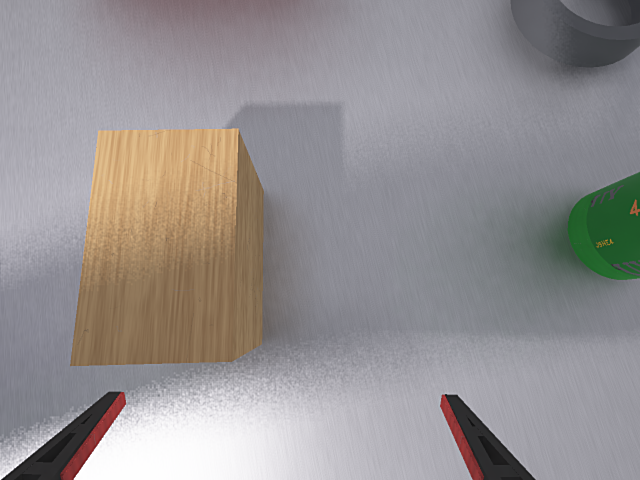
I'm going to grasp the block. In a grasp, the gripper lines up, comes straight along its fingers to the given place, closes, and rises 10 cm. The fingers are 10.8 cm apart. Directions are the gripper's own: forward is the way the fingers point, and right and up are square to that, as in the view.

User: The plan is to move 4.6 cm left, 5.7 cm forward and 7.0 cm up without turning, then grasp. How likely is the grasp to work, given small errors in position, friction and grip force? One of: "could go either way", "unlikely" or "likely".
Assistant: likely
